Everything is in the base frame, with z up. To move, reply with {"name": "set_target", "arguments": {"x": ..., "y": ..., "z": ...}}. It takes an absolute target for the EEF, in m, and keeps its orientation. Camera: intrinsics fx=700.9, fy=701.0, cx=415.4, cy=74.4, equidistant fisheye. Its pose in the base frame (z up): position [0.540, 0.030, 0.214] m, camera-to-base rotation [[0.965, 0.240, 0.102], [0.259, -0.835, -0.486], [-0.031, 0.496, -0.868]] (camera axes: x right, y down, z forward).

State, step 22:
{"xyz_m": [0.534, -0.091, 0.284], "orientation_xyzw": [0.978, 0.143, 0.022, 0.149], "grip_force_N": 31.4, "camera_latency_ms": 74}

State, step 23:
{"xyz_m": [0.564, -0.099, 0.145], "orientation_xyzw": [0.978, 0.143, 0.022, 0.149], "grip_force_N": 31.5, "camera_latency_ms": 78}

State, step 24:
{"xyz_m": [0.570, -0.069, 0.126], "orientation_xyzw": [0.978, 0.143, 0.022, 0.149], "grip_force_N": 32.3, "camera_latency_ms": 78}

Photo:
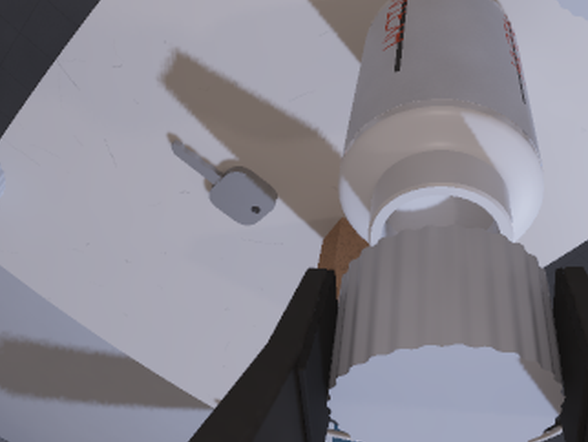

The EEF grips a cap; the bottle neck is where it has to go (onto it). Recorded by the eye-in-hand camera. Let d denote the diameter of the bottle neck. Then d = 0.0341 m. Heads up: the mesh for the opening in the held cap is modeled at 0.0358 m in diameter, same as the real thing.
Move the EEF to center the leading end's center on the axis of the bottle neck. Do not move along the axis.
{"name": "set_target", "arguments": {"x": 0.572, "y": -0.077, "z": 0.126}}

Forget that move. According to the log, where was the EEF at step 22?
[0.534, -0.091, 0.284]
